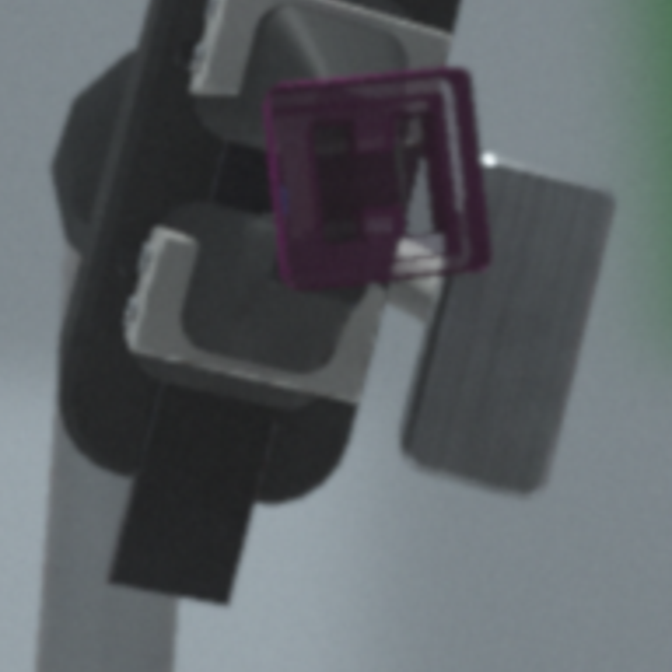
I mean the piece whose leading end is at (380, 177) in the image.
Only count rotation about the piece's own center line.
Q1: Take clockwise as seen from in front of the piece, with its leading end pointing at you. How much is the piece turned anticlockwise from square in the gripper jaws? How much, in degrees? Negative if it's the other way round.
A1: +21
